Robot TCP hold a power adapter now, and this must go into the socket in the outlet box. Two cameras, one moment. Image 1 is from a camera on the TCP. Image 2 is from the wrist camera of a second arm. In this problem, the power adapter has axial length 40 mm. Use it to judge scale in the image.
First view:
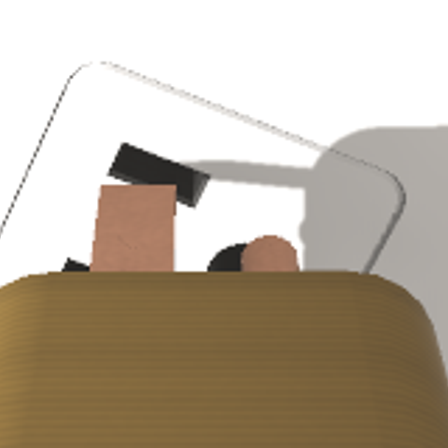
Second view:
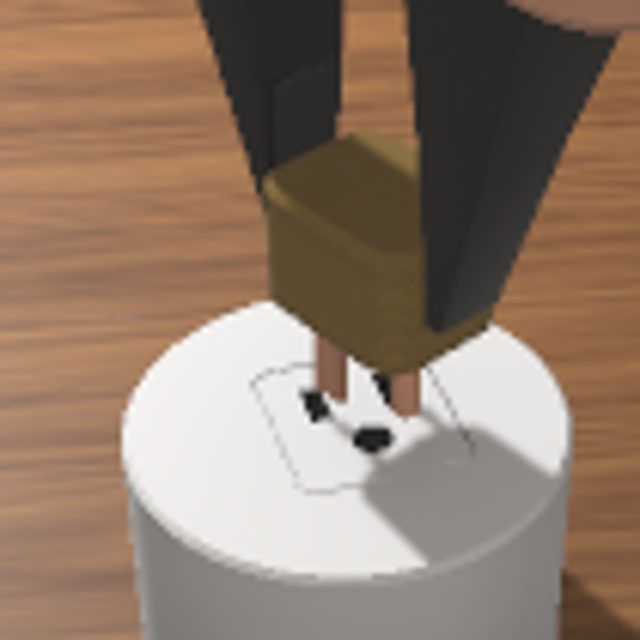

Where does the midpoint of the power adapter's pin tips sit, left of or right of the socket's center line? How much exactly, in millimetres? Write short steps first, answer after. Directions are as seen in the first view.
Tip at [200, 255], socket at [184, 253]
Gap along the axis ≈ 4.2 mm
Pushed straight in, it lands at [199, 225]
Its miss has a component of 15.7 px right
Scale that way ≈ 11.3 px/mm
Offset = 15.7 / 11.3 = 1.4 mm
=> right, 1.4 mm
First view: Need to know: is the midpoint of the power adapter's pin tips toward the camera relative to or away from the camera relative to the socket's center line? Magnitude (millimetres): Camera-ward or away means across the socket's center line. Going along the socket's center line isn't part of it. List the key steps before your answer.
The first view: tip at [200, 255], socket at [184, 253]
The second view: tip at [380, 393], socket at [362, 416]
Let g be the gap along the axis, d the offset away from the first view's camera, and s the offset to the right in the first view
s ≈ 1.4 mm
In the first view it looks 0.2 mm out along the axis: 0.59 g + 0.81 d - 0.01 s = 0.2
In the second view it looks 3.7 mm out along the axis: 0.76 g - 0.43 d - 0.5 s = 3.7
Solving: g = 4.2 mm, d = -2.8 mm
=> toward, 2.8 mm
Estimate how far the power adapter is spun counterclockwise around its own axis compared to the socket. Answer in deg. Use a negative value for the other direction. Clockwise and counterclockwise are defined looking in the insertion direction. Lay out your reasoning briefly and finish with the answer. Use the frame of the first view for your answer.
Across its tip, its midline runs from [103, 256] to [296, 255]
Matched to the socket, that would run from [111, 222] to [287, 289]
So it's rolled about 24° counterclockwise
=> 24
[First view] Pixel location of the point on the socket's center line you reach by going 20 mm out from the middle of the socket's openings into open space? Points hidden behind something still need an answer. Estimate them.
[182, 427]
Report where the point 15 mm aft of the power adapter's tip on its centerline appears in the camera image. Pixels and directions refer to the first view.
[201, 386]
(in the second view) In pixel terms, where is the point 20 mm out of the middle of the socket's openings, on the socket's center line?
[361, 320]
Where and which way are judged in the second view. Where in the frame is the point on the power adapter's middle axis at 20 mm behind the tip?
[380, 296]
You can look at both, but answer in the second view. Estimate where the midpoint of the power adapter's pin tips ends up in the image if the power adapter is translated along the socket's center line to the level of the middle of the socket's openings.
[380, 412]
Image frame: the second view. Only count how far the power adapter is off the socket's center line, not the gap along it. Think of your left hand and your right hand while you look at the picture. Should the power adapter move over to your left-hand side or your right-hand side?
It should move over to the left-hand side.
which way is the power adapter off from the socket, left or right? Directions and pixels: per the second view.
right
